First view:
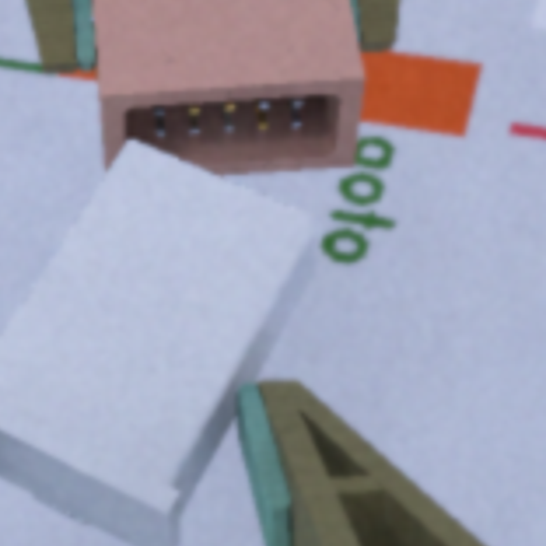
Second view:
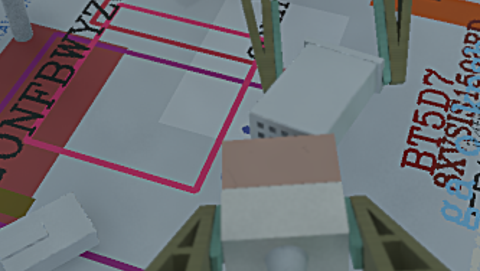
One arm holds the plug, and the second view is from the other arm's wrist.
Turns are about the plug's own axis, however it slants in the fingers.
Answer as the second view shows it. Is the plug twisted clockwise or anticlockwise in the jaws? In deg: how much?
Clockwise, 0.3 degrees

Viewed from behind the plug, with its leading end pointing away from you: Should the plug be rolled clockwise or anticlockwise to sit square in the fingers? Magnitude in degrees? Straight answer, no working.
Clockwise, 0.3 degrees

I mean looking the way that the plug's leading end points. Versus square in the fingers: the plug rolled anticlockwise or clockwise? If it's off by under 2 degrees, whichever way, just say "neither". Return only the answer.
neither

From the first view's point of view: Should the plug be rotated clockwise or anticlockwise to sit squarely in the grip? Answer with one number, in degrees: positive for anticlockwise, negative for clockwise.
-0.3
